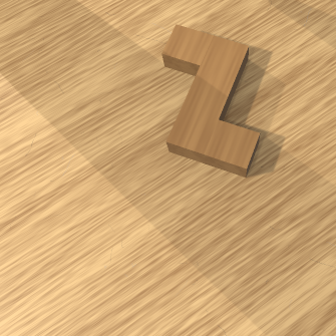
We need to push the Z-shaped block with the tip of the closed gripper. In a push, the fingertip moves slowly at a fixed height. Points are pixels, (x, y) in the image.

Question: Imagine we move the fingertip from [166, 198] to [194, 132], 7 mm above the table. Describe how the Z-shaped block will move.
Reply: It slides along with almost no turn.
